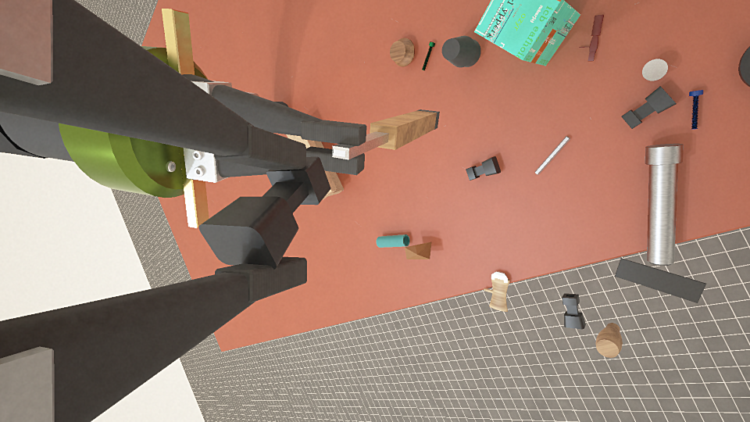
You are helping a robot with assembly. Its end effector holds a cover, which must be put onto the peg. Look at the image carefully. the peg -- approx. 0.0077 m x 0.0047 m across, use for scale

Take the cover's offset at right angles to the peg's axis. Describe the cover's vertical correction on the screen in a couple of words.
Move it up
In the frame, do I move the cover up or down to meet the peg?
up
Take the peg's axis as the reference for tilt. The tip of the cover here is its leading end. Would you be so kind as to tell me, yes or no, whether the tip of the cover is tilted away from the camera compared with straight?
No
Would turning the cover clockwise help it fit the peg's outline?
Yes.
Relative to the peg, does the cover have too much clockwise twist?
No.
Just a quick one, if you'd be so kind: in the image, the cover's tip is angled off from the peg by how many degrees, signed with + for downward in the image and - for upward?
-17°
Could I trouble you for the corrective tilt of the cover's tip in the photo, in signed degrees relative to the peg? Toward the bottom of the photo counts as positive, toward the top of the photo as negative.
+17°
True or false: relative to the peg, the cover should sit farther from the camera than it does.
True
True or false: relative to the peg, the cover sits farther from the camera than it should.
False
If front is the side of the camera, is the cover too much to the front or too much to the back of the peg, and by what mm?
Too much to the front, 2.4 mm.
